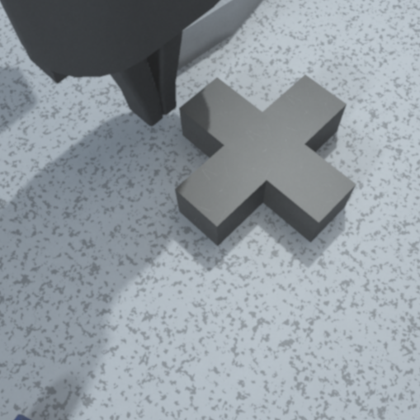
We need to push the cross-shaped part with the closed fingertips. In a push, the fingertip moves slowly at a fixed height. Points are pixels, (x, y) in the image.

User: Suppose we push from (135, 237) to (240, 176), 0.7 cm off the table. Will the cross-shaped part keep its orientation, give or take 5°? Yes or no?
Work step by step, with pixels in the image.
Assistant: In the image, it goes mostly right.
The center of mass is at (262, 157). Projected to the push's height, it's at (262, 163).
The push's line passes through the center of mass.
Pushing right, through the center of mass, slides it with almost no turn.
Answer: Yes
